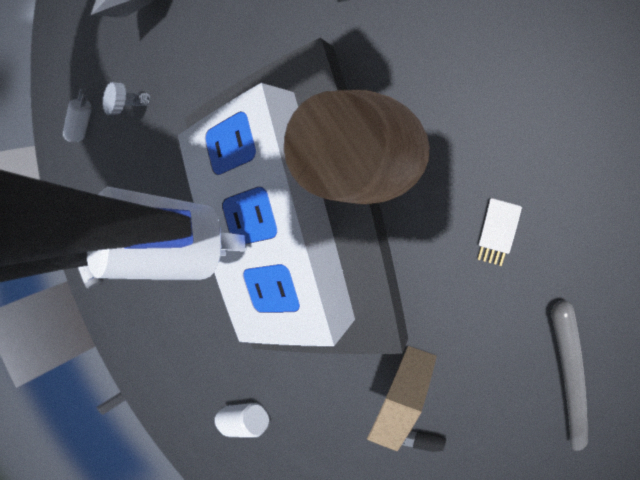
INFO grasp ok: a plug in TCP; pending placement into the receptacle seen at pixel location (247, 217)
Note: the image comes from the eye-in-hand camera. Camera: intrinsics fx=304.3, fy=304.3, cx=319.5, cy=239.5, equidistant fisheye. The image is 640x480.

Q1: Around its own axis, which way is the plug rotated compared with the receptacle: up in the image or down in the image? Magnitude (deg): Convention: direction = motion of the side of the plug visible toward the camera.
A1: Up, 2°
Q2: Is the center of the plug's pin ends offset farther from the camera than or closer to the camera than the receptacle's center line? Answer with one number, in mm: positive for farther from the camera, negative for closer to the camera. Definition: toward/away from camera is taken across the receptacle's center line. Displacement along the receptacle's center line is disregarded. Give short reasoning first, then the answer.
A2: Leading end at [234, 246], receptacle at [247, 217]
Gap along the axis ≈ 5.9 mm
Pushed straight in, it lands at [243, 242]
Its miss has a component of 12.0 px farther from the camera
Scale that way ≈ 1.71 px/mm
Offset = 12.0 / 1.71 = 7.0 mm
=> 7.0
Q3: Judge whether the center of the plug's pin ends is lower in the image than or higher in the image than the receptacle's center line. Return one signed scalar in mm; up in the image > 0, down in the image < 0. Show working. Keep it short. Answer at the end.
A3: Leading end at [234, 246], receptacle at [247, 217]
Gap along the axis ≈ 5.9 mm
Pushed straight in, it lands at [243, 242]
Its miss has a component of 22.2 px down in the image
Scale that way ≈ 2.36 px/mm
Offset = 22.2 / 2.36 = 9.4 mm
=> -9.4
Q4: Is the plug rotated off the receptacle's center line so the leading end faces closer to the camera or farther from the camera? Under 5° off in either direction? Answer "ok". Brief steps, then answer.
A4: Leading end at [234, 246]
10 mm back along its center line: [215, 244]
If it were straight, that would be at [217, 252]
The difference has a component of 0.6 px farther from the camera
At about 1.62 px/mm, that's 0.6 / 1.62 = 0.4 mm
Its tail end leans asin(0.4 / 10) = 2° that way, so its leading end points closer to the camera
=> ok
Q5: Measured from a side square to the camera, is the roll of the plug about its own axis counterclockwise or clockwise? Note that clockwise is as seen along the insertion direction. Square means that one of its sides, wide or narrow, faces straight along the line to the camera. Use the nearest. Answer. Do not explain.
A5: Counterclockwise
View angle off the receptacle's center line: 42°
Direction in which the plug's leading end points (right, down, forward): [0.57, 0.08, 0.82]
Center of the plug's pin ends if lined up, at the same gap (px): [238, 220]
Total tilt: 20°
